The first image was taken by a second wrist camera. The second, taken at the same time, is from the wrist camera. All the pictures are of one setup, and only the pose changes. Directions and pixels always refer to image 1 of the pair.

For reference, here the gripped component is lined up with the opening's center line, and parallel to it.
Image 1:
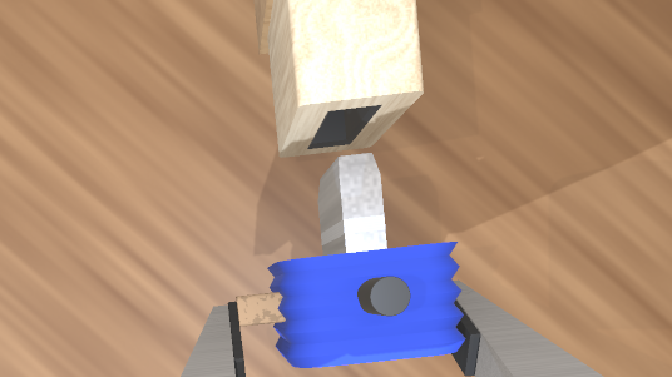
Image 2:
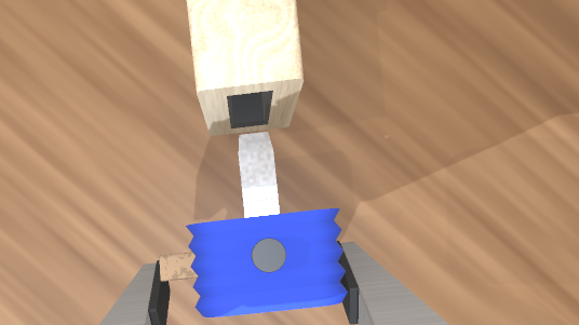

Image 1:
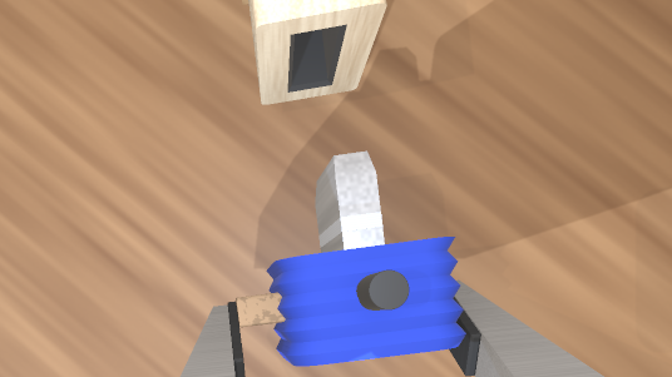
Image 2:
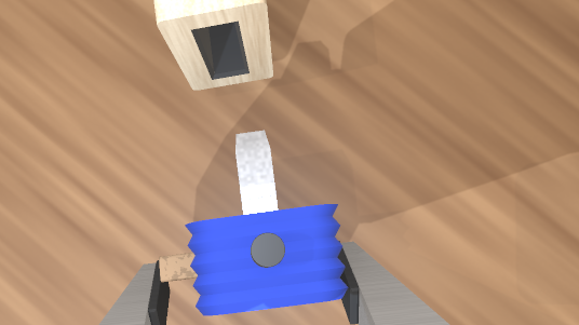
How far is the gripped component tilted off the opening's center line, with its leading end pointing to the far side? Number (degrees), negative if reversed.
0
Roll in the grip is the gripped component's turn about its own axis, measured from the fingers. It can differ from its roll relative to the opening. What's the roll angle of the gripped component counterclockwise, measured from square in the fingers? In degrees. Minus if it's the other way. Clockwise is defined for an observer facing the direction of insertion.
0
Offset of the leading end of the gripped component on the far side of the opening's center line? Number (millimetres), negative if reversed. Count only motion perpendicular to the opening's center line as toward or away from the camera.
6.2
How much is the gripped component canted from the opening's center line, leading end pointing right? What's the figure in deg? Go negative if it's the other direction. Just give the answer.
0
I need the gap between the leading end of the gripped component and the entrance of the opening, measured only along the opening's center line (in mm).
21.3

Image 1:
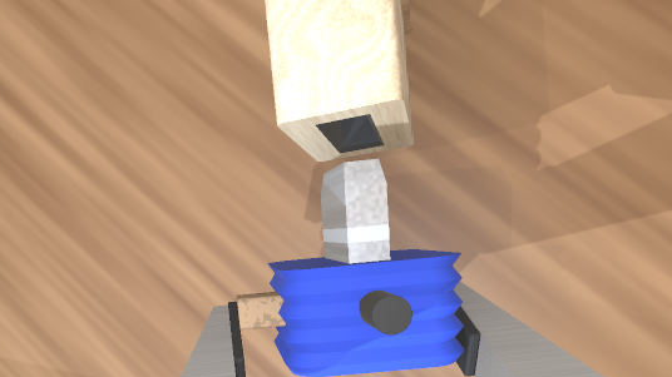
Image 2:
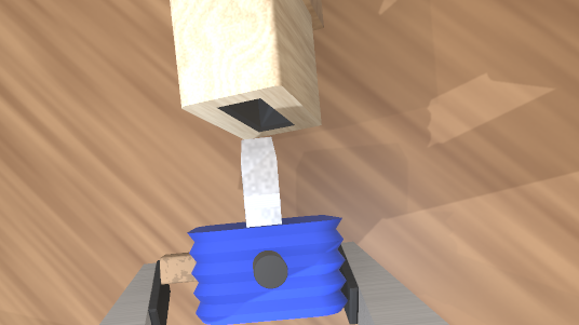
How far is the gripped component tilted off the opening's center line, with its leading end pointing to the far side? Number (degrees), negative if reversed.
-5
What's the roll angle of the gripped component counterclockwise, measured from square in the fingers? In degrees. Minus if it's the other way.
0
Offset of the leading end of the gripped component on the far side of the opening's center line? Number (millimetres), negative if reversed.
-1.7
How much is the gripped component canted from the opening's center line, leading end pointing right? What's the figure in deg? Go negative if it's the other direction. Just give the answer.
2
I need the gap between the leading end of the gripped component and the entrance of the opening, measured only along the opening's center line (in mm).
6.7

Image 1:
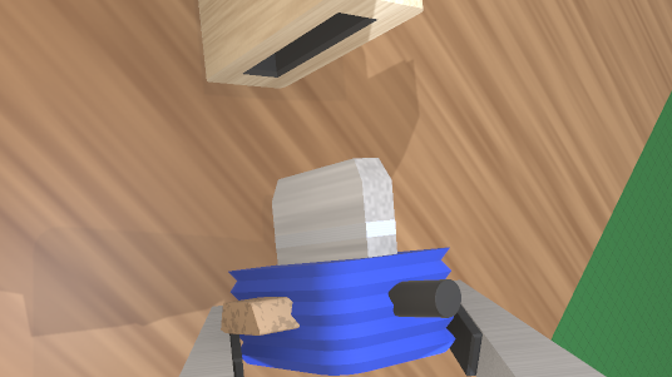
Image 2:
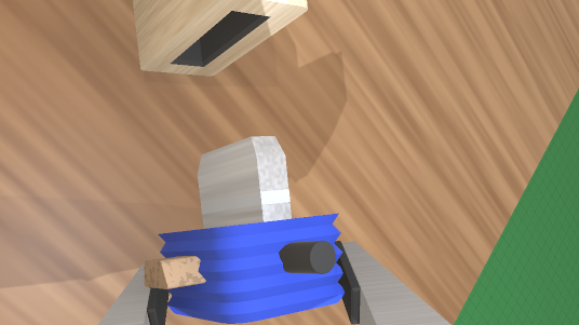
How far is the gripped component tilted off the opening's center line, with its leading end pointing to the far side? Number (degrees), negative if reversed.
-3
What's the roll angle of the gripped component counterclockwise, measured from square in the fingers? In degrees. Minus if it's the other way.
-32
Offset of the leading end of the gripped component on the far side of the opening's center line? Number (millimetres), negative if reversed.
1.3
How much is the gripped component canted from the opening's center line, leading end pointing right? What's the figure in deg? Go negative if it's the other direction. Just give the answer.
0
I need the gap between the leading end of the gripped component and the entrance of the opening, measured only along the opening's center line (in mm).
25.4
